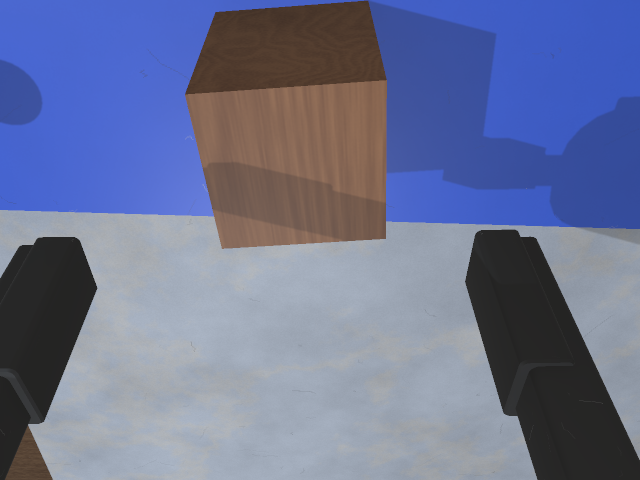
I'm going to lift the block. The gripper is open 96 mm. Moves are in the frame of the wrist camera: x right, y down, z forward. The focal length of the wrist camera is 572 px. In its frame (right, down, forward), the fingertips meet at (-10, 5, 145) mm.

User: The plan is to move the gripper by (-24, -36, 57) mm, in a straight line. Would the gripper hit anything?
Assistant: Yes
